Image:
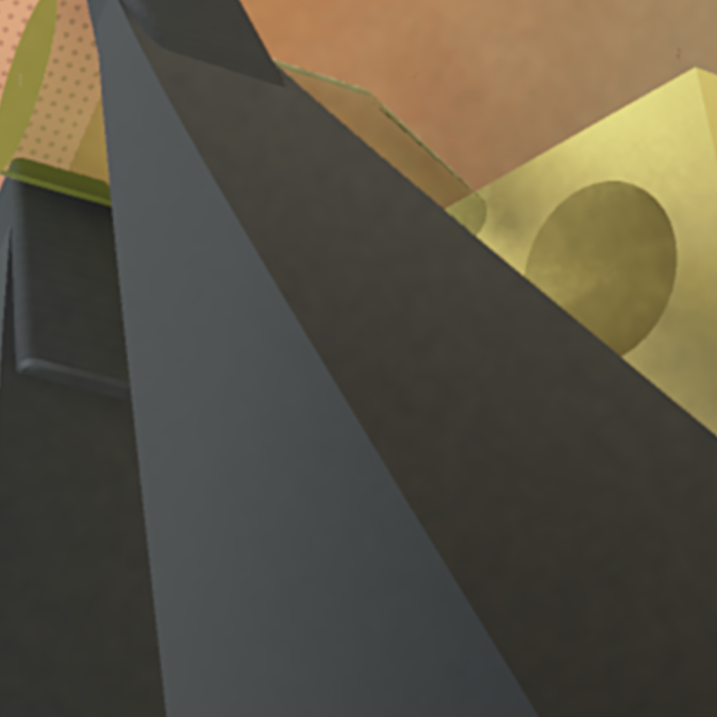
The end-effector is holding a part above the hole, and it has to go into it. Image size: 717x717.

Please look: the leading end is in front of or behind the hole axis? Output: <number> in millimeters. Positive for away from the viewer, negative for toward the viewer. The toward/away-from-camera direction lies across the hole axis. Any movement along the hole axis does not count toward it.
4
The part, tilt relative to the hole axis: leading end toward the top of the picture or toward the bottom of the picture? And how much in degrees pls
1 degree up
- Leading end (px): [471, 217]
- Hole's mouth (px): [593, 271]
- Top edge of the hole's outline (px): [625, 181]
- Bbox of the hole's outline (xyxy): [523, 180, 676, 365]
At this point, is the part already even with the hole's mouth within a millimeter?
No
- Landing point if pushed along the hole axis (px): [577, 251]
